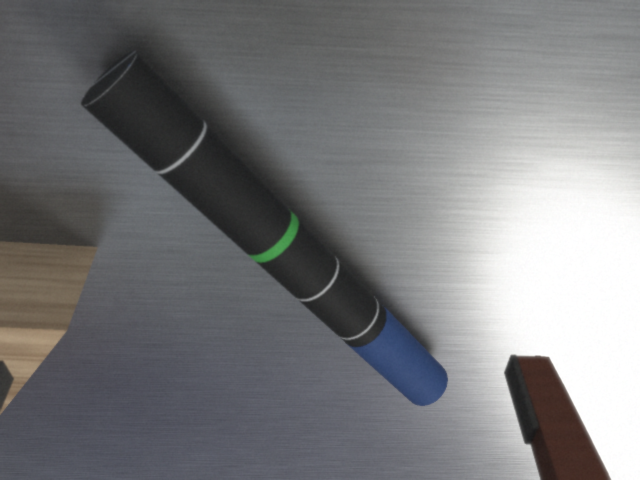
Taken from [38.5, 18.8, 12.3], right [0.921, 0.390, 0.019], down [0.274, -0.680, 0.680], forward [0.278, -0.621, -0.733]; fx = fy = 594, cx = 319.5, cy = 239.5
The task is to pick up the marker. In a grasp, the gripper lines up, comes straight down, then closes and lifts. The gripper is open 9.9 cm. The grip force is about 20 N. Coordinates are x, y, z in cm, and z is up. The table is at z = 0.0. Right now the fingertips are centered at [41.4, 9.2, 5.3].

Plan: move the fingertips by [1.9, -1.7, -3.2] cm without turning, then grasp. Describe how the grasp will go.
The fingers miss it, and close on air.

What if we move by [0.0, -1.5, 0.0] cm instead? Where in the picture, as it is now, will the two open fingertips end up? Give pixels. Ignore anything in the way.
[4, 407] and [466, 401]

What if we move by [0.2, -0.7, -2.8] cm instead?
[59, 289] and [467, 285]
